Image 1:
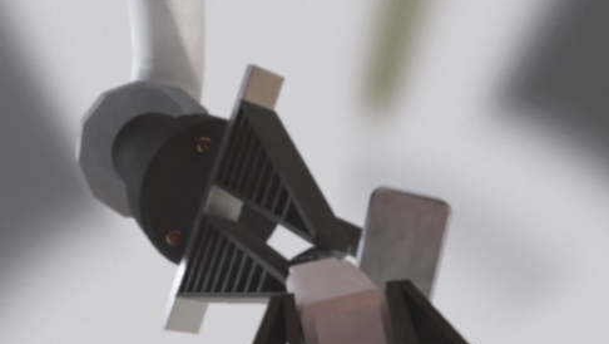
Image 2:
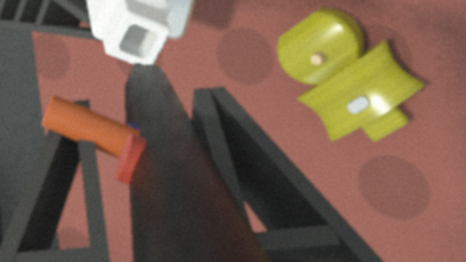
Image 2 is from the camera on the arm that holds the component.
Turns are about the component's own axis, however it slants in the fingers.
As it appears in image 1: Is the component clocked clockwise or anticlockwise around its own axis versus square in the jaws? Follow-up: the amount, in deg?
Anticlockwise, 28°
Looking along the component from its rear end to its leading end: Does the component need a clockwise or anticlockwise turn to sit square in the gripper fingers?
Anticlockwise
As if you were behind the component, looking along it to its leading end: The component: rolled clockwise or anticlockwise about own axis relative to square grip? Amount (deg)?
Clockwise, 28°
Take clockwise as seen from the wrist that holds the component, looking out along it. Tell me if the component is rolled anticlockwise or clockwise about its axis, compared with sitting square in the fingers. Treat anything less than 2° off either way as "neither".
Clockwise
